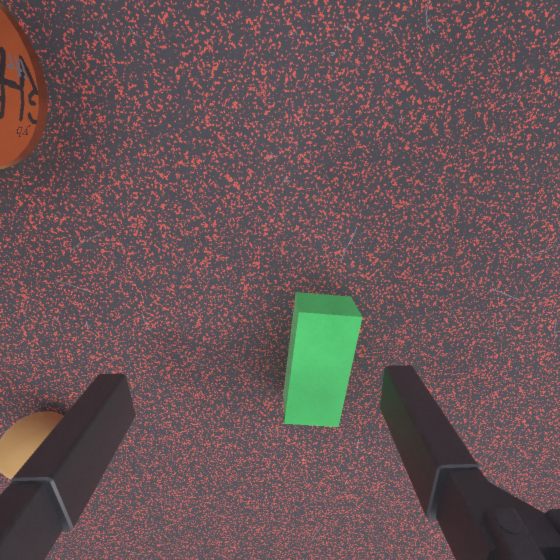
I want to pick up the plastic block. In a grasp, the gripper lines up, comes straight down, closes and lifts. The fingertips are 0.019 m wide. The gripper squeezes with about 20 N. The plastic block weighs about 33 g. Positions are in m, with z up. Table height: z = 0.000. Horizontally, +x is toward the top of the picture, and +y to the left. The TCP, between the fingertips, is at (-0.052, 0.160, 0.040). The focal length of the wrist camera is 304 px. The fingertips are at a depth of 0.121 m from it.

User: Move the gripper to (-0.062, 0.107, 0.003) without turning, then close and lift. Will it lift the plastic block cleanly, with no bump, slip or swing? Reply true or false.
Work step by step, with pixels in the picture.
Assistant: Open fingertips: (269, 359) and (458, 354)
Their height above the table: 0.003 m
Way in: clear.
The fingers overlap it by 0.018 m from their tips.
Width at the pads: 0.027 m
Once gripped, the pads press on it head-on.
Weight: about 33 g
Center of mass: (317, 360), 0.004 m horizontally from the middle of where it's gripped
The pads can hold that.
Answer: true

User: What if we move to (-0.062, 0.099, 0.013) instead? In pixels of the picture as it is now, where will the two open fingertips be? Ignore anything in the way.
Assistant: (285, 371) and (485, 365)

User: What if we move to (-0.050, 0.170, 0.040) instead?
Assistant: (107, 393) and (358, 385)

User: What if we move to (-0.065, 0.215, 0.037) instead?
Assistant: (9, 416) and (245, 409)

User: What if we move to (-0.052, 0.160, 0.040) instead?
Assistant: (131, 395) and (381, 387)
